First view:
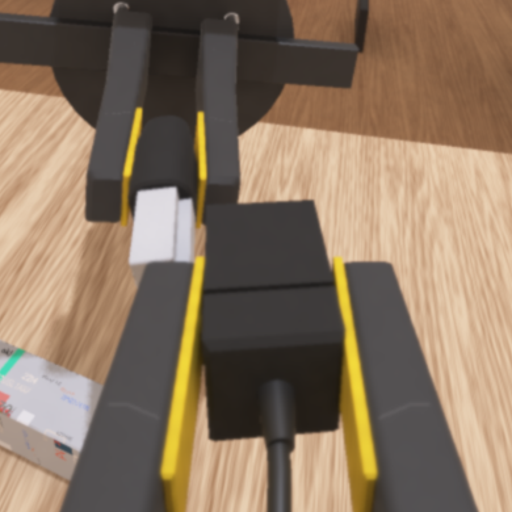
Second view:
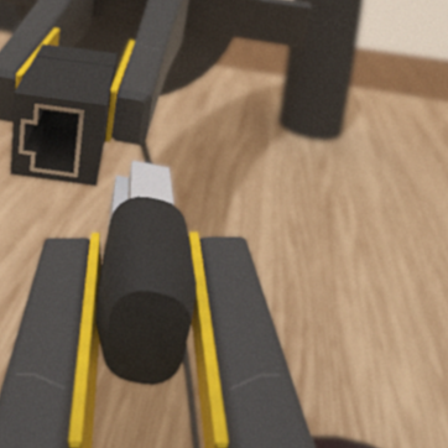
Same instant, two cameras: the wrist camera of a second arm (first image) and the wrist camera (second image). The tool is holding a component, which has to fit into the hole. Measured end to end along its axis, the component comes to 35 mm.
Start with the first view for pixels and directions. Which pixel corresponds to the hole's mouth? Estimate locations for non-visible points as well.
(260, 246)

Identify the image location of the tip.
(156, 284)

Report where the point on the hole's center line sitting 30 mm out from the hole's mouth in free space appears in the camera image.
(250, 141)

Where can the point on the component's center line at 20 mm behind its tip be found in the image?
(164, 190)

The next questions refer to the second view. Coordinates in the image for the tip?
(143, 193)

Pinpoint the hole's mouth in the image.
(56, 141)

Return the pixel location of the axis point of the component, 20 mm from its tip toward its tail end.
(145, 261)

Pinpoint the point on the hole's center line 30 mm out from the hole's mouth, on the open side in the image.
(11, 271)

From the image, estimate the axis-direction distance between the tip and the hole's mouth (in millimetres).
1.1

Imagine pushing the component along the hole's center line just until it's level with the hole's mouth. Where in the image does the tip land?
(144, 189)

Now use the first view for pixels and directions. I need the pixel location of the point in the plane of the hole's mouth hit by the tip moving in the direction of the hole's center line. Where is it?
(156, 290)

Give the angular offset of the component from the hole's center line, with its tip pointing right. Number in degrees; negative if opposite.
+1

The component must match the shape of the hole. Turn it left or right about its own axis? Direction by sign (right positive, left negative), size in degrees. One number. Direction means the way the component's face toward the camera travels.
+4

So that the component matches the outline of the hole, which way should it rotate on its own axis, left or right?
Right

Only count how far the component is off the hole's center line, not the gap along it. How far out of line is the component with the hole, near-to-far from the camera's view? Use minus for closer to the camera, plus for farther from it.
+8.5 mm

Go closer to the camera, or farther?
Closer.

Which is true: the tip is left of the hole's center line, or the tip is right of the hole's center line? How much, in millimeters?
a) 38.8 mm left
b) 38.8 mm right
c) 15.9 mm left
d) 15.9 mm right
c

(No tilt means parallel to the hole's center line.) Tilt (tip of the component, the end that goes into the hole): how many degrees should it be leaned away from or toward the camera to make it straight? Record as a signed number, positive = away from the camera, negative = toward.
-10°

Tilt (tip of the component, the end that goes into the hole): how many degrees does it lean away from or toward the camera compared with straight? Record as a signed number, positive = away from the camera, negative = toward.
10°

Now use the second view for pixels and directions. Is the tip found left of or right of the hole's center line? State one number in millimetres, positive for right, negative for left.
+16.8

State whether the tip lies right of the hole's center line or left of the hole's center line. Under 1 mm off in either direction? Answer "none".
Right
